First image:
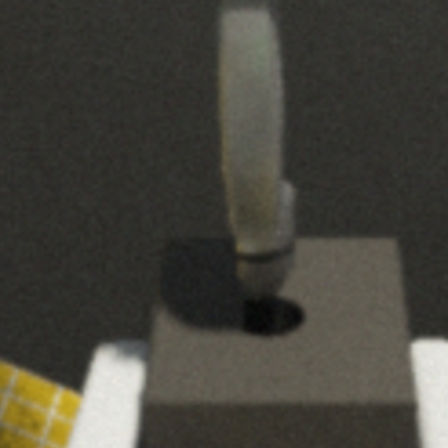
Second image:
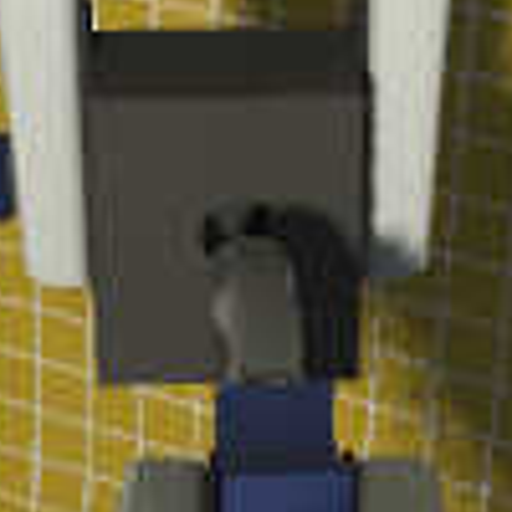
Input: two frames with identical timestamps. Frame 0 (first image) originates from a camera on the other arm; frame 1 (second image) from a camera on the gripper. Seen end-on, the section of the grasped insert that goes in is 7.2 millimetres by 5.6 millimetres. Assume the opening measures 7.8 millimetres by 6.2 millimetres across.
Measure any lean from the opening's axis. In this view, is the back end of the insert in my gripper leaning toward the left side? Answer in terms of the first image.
Yes
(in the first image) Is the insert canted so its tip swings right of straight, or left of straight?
Right
